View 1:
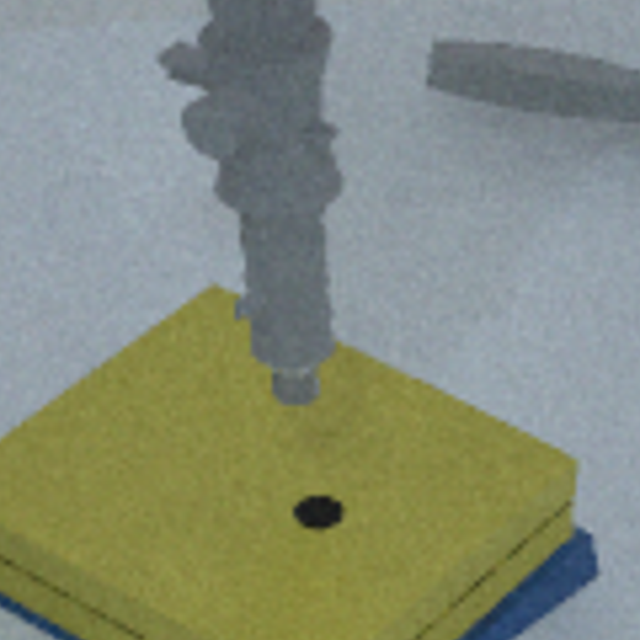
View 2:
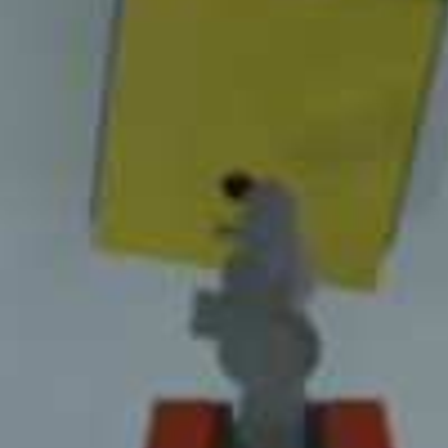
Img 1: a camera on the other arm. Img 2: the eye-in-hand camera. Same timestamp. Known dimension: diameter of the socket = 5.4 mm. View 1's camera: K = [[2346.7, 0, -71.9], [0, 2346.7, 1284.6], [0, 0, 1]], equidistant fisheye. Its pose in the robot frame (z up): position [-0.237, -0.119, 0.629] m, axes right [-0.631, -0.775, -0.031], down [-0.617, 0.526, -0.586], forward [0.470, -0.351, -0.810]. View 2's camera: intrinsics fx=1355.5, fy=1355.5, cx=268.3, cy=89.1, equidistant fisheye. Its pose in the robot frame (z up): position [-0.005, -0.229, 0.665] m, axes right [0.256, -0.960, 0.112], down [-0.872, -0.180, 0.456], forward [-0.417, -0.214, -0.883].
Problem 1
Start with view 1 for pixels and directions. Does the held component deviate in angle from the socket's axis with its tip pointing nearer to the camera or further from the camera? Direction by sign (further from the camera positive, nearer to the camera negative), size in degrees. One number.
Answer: -3.6
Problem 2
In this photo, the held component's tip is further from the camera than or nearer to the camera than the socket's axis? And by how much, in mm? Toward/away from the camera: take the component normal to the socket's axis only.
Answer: further, 6.9 mm
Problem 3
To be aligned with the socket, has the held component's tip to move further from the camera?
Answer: no
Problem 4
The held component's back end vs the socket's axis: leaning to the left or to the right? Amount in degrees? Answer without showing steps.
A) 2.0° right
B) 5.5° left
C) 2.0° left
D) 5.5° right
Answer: C
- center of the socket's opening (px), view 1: (319, 512)
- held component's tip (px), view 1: (296, 394)
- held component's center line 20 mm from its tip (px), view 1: (282, 229)
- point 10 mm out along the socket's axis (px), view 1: (317, 439)
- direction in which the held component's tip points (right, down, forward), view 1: [0.17, 0.55, 0.82]
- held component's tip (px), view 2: (268, 192)
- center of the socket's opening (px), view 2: (238, 187)
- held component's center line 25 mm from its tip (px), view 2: (268, 279)
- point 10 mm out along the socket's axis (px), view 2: (235, 221)
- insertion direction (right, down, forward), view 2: [0.04, -0.44, 0.90]
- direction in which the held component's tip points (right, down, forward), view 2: [0.00, -0.38, 0.92]
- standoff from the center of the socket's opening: 10.3 mm
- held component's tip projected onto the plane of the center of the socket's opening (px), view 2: (271, 157)
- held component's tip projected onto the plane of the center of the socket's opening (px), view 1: (298, 469)
